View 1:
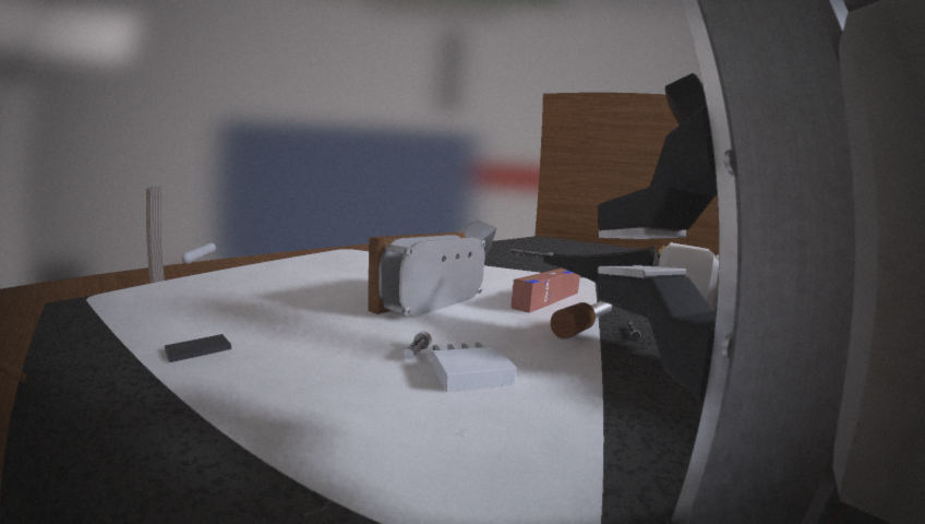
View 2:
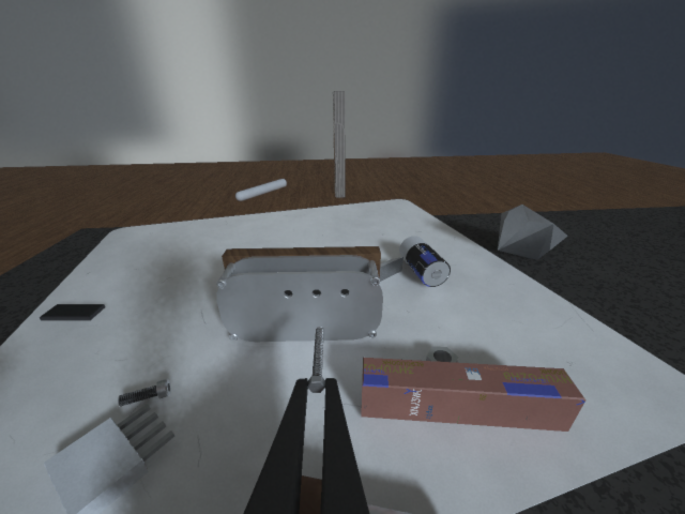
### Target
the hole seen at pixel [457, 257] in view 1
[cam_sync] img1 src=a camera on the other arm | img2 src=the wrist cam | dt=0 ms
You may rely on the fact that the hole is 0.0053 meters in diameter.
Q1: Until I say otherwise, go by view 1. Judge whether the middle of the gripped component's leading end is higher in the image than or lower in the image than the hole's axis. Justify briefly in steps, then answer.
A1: Leading end at (510, 251), hole at (457, 257)
Gap along the axis ≈ 43.1 mm
Pushed straight in, it lands at (461, 244)
Its miss has a component of 13.1 px toward the top of the picture
Scale that way ≈ 1.28 px/mm
Offset = 13.1 / 1.28 = 10.2 mm
=> Higher
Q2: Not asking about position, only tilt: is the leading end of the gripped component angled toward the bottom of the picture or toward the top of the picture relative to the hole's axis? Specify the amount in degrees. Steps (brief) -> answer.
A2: Leading end at (510, 251)
20 mm back along its center line: (536, 255)
If it were straight, that would be at (536, 255)
The difference has a component of 0.0 px toward the top of the picture
At about 1.44 px/mm, that's 0.0 / 1.44 = 0.0 mm
Its back end leans asin(0.0 / 20) = 0° that way
=> 0°
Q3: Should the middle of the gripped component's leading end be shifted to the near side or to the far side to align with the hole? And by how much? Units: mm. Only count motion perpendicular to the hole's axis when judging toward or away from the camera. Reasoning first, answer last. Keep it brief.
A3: View 1: leading end at (510, 251), hole at (457, 257)
View 2: leading end at (319, 329), hole at (316, 293)
Let g be the gap along the axis, d the offset away from view 1's camera, and s the offset downward in view 1
s ≈ -10.2 mm
In view 1 it looks 36.8 mm out along the axis: 0.82 g + 0.57 d + 0.01 s = 36.8
In view 2 it looks 3.1 mm across the axis (right is positive): 1.0 d - 0.04 s = 3.1
Solving: g = 43.1 mm, d = 2.7 mm
=> Near side, 2.7 mm
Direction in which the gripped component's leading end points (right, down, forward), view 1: [-0.82, -0.14, 0.56]
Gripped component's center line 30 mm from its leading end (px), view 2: (316, 383)
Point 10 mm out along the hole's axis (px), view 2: (315, 303)
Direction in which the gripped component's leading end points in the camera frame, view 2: [-0.02, -0.47, 0.88]
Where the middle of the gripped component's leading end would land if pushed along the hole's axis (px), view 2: (322, 279)
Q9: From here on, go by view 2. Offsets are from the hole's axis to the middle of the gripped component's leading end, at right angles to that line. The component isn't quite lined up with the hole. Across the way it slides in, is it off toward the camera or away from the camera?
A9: toward
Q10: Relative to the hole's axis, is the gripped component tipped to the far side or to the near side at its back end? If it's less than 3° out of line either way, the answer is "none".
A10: none
